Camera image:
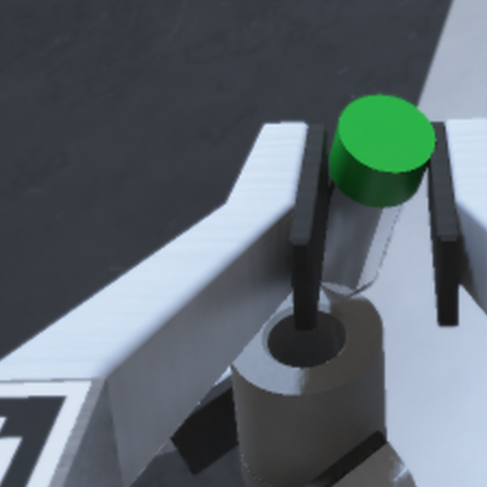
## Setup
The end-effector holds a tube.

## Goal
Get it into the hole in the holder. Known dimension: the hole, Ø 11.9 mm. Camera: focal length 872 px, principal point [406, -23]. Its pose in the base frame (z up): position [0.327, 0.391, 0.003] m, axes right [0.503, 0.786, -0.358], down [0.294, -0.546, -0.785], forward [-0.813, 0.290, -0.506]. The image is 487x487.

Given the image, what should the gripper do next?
Swing the tube's rear end 11° left and 20° away from the camera, pivoting on its leading end. Shift the tube 5 mm left and 6 mm toward the camera. Then push it straight in.
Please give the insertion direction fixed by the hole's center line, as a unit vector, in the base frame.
[0.00, -0.40, -0.92]
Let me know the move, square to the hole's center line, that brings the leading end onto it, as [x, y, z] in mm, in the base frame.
[4.0, -6.1, 2.7]
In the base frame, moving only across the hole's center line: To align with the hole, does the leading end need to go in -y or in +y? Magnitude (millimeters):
6 mm -y
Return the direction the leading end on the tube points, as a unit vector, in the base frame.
[-0.39, -0.41, -0.83]
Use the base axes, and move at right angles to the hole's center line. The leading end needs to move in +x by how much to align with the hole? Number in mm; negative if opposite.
+4
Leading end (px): [334, 295]
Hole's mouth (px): [306, 333]
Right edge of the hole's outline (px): [346, 329]
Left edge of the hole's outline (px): [267, 338]
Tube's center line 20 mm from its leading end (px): [358, 221]
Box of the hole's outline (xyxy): [267, 306, 345, 363]
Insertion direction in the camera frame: [0.01, 0.94, 0.35]
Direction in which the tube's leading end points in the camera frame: [-0.22, 0.76, 0.61]
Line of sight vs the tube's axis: 32°
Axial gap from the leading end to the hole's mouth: 1 mm
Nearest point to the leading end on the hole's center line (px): [306, 327]
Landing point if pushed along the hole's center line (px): [335, 302]
